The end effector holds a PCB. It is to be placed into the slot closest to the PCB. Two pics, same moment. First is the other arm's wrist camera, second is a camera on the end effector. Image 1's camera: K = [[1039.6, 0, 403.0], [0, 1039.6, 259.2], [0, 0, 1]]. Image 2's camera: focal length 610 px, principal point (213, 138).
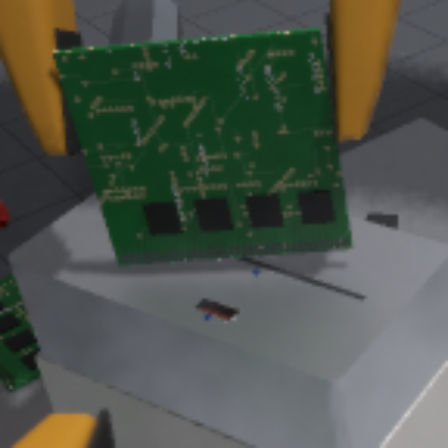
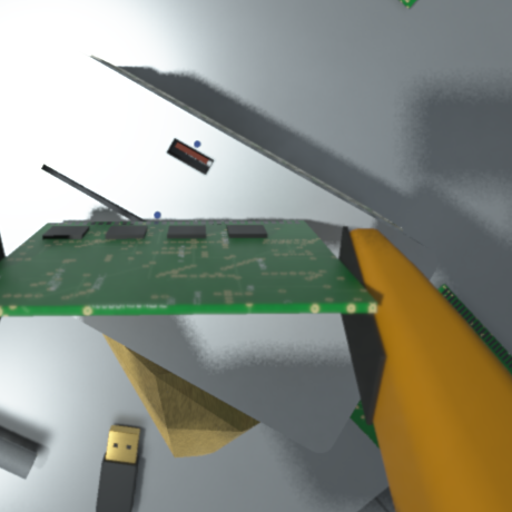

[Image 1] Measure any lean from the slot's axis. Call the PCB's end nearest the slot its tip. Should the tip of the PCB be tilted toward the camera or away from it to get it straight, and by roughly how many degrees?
Away from the camera, 2°

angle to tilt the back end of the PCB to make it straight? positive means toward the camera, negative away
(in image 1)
+2°

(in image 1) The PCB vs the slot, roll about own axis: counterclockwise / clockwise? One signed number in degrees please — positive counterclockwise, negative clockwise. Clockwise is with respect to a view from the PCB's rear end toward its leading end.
29

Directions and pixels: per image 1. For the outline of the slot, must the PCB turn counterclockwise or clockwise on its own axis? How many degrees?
clockwise, 29°

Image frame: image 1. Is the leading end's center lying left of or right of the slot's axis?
left

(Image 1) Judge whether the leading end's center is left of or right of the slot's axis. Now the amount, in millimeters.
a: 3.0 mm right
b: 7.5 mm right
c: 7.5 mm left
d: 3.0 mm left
c

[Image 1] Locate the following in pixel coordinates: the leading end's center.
(235, 256)

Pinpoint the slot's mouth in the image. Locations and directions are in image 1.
(264, 265)

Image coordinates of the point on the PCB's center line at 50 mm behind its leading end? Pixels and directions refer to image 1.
(197, 94)

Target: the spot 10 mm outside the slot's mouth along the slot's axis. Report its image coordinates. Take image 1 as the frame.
(259, 236)

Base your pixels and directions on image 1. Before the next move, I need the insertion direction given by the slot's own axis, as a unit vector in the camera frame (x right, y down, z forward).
[0.05, 0.80, 0.60]

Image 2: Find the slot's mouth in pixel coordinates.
(150, 227)

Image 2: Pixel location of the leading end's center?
(176, 224)

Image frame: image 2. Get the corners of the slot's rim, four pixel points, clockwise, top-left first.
(46, 164), (258, 283), (254, 289), (42, 170)

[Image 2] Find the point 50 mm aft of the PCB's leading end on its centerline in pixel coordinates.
(167, 281)

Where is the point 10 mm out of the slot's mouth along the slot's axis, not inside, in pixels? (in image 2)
(145, 234)

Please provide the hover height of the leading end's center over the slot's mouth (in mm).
4.7 mm

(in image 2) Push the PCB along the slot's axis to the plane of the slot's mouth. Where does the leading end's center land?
(177, 221)

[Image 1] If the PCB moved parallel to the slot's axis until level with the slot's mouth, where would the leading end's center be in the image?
(237, 270)

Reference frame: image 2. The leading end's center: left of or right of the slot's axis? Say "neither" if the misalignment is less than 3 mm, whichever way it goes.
right

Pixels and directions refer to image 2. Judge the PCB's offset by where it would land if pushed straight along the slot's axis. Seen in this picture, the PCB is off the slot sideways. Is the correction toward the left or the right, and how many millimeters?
Toward the left, 7.3 mm
